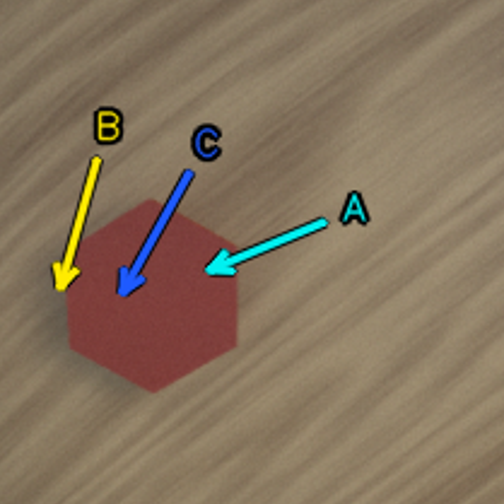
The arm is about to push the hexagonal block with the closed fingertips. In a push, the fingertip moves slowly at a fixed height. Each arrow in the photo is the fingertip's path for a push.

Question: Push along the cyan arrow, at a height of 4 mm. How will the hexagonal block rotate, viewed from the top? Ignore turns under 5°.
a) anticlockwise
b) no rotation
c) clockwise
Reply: b
